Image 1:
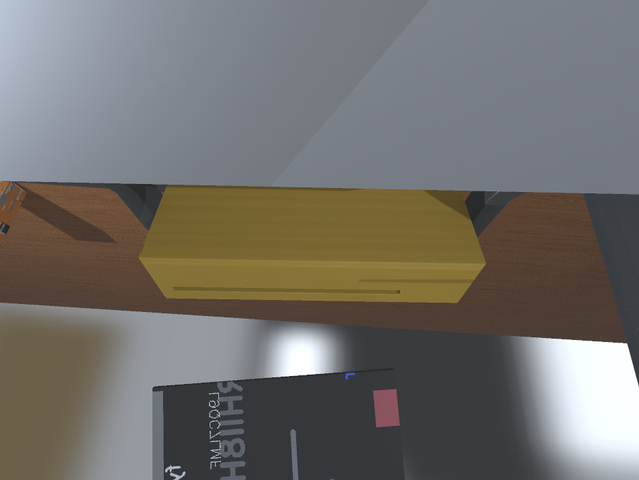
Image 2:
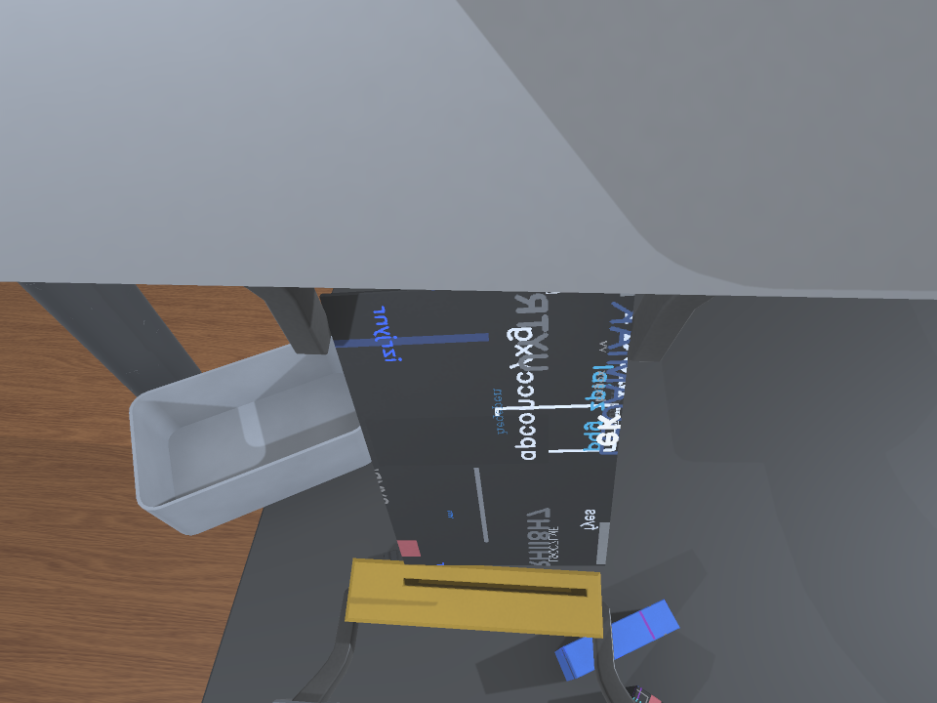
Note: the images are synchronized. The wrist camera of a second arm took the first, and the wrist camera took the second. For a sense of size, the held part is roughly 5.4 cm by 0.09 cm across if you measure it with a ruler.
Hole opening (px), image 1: (287, 291)
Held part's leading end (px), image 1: (274, 377)
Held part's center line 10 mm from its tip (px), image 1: (276, 424)
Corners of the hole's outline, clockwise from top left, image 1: (174, 287), (400, 290), (398, 294), (176, 291)
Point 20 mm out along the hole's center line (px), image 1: (282, 376)
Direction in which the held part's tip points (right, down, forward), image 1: [-0.07, -0.99, 0.14]
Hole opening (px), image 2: (494, 587)
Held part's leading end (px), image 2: (502, 564)
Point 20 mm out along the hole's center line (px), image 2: (493, 589)
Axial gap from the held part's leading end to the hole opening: 1.9 cm
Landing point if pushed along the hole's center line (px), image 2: (501, 565)
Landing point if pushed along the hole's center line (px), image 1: (280, 302)
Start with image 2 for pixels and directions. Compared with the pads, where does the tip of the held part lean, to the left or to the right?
Right
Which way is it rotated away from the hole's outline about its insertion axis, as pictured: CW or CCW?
CCW
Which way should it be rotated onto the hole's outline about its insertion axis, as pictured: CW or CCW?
CW
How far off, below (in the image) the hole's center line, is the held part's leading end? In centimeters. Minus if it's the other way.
-0.6
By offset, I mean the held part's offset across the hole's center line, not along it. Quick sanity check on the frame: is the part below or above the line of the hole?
Above
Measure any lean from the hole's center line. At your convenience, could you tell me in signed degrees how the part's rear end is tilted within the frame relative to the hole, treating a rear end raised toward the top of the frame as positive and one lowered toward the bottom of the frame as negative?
+30°
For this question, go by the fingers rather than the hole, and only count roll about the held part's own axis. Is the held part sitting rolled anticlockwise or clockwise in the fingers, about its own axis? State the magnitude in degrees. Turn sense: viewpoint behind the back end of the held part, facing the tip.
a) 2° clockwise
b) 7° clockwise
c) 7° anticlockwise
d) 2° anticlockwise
a
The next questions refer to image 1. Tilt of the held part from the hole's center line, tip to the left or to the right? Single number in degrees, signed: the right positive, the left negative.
-8
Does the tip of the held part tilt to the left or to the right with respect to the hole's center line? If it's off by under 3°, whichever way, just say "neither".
Left
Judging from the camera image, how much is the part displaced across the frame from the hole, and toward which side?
2 mm toward the left
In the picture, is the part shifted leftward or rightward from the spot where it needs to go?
It's shifted leftward.
